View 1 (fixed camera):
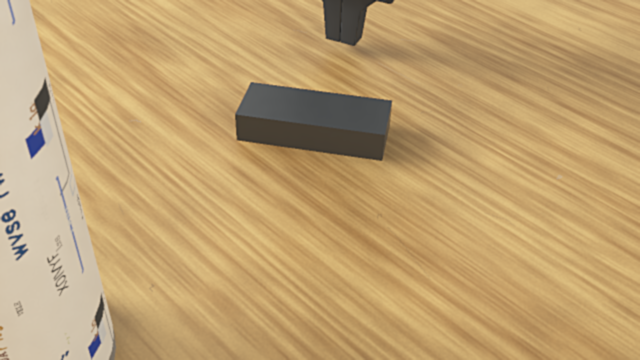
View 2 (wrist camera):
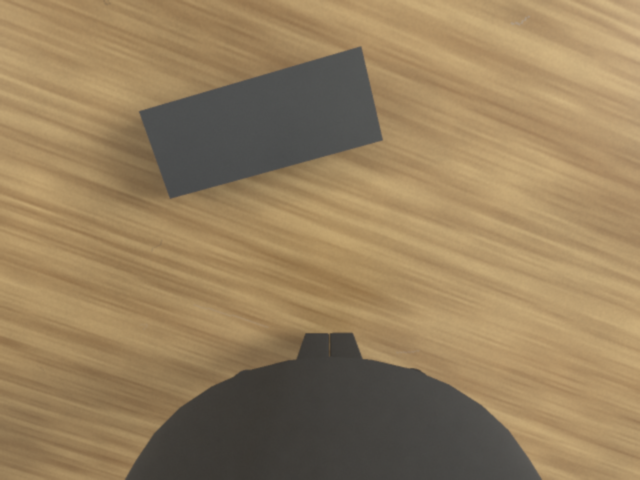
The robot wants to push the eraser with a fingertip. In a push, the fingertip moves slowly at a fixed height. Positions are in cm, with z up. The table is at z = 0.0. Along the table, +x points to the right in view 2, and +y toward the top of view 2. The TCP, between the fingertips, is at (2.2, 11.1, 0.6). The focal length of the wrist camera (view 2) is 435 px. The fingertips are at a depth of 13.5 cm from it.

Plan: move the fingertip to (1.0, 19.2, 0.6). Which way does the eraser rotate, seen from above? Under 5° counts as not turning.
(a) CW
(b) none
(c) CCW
c

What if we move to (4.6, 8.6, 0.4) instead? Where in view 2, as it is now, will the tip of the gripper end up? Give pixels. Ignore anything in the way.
(402, 414)

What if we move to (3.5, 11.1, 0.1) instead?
(369, 339)
